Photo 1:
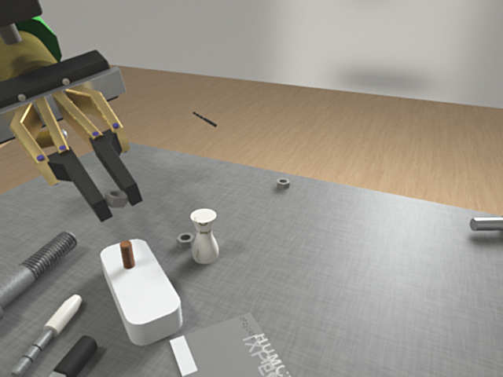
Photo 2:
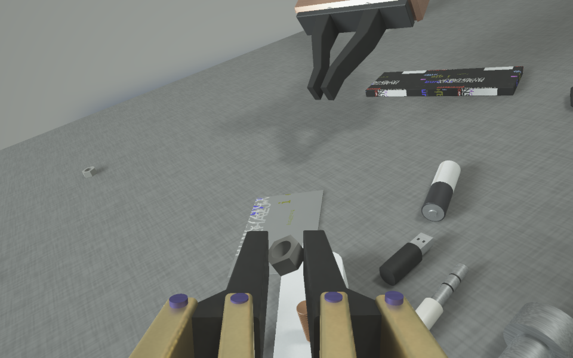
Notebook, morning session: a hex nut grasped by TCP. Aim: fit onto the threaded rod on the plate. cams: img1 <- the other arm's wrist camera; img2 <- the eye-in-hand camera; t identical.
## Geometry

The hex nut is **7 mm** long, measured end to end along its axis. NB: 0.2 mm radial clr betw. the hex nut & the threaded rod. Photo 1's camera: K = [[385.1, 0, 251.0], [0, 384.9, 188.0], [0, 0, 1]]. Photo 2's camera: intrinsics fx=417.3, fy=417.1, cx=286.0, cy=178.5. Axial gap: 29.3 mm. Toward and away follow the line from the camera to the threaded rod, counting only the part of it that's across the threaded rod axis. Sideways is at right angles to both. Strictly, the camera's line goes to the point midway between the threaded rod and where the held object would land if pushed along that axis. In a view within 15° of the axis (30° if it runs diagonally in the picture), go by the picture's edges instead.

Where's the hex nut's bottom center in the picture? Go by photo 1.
(115, 203)
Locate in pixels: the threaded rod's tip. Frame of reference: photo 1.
(125, 243)
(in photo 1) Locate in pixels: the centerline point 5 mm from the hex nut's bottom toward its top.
(116, 196)
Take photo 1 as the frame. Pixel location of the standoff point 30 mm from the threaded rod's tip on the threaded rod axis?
(118, 205)
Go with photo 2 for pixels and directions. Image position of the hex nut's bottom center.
(290, 261)
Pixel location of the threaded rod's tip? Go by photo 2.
(305, 306)
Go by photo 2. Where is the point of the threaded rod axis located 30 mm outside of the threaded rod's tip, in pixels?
(287, 253)
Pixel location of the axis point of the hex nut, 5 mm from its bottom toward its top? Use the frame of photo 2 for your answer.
(283, 252)
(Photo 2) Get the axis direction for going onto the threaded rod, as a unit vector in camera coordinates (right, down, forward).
[0.24, 0.84, 0.49]
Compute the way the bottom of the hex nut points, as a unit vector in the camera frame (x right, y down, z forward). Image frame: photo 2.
[0.51, 0.74, 0.44]
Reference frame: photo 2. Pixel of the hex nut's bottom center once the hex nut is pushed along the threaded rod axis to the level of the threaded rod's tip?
(307, 313)
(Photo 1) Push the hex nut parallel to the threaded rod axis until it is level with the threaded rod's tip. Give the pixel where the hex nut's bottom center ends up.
(122, 241)
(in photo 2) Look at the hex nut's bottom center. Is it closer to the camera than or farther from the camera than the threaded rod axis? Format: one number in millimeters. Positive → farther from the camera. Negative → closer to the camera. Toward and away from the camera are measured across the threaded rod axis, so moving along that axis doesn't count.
-4
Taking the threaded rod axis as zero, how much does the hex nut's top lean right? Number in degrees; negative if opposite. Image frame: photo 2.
-16
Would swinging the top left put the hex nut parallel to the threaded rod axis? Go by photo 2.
no
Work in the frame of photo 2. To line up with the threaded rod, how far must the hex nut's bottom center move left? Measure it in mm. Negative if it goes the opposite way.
0
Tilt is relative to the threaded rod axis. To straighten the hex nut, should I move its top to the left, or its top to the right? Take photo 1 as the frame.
Top to the left
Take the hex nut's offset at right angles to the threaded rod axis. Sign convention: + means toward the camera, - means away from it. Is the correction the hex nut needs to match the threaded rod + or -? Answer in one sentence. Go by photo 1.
The correction is +.
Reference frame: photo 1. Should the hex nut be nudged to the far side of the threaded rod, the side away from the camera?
No
